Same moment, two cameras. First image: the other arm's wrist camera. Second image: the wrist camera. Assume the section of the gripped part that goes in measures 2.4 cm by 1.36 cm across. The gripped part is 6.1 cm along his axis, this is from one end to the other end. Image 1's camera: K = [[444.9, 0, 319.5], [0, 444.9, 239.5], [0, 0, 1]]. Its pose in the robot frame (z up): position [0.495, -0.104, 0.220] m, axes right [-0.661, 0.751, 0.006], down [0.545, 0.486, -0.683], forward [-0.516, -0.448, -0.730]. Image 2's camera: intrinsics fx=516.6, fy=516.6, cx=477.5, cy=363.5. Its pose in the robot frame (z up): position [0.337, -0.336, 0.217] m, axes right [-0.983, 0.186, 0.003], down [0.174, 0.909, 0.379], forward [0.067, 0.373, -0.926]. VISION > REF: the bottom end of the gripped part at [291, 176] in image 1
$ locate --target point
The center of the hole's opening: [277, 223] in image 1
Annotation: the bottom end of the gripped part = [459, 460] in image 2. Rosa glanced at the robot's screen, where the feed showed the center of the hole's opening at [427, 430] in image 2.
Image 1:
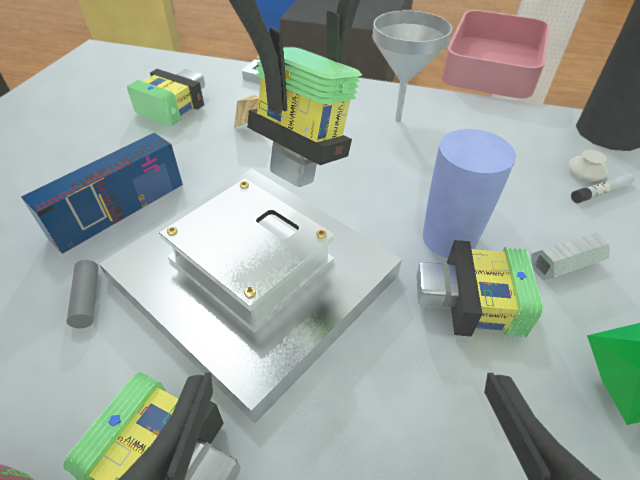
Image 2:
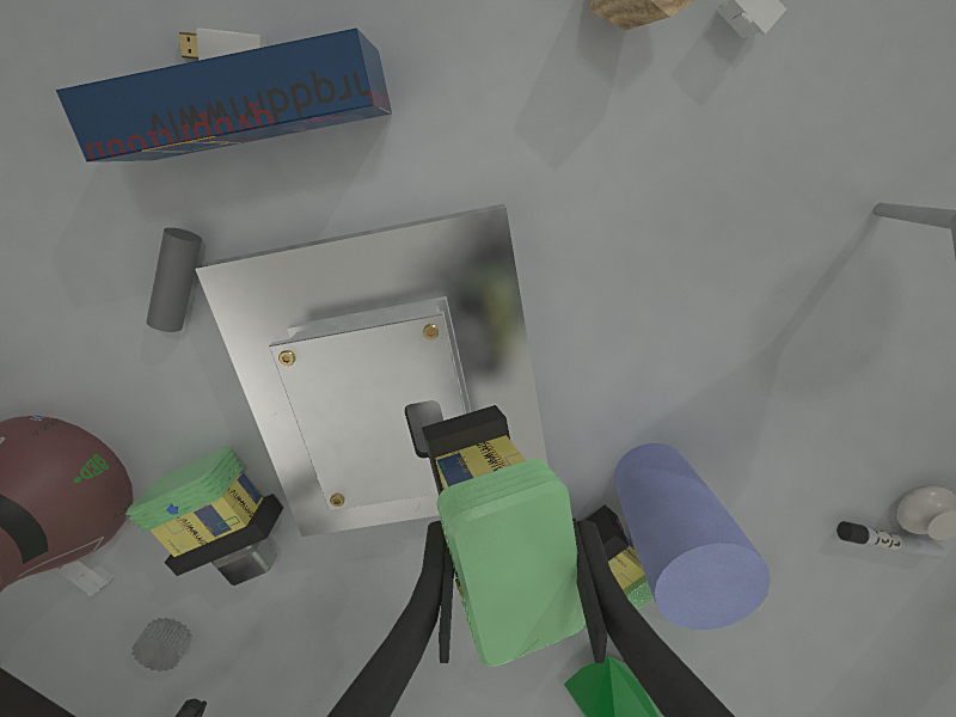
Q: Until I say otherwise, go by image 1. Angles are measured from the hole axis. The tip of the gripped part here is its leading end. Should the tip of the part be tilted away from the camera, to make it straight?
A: Yes

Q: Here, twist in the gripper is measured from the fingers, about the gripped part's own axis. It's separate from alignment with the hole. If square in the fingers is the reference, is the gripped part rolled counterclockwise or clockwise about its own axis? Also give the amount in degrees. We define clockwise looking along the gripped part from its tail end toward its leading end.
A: 11.2° counterclockwise

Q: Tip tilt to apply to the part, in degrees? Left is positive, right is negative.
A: -11.2°

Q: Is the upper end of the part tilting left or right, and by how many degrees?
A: Right, 11.2 degrees

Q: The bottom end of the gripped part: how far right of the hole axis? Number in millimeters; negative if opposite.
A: +9.7

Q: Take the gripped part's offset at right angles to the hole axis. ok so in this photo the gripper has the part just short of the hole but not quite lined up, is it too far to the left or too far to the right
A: too far to the right

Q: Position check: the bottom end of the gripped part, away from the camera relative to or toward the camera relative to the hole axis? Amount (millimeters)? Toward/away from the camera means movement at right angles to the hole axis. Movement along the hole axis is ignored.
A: 9.6 mm away

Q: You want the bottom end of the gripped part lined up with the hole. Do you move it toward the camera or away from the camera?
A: Toward

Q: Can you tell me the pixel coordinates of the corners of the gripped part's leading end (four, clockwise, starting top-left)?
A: [268, 170], [284, 165], [314, 182], [298, 187]

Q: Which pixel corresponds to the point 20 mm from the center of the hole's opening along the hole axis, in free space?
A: [274, 197]

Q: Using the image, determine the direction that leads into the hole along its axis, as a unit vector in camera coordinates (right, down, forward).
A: [-0.01, 0.68, 0.73]

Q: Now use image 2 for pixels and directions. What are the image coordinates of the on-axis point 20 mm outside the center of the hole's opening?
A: [422, 458]

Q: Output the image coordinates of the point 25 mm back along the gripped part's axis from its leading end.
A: [480, 499]

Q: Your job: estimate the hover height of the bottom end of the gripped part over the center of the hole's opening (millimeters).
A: 26.2

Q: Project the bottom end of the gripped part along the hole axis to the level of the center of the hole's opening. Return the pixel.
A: [461, 423]

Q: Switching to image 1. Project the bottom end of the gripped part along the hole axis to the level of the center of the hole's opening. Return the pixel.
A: [293, 211]

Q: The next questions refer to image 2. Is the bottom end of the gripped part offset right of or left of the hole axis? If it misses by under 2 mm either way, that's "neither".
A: Right

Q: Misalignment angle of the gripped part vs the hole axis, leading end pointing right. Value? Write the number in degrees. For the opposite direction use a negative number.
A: -15.4
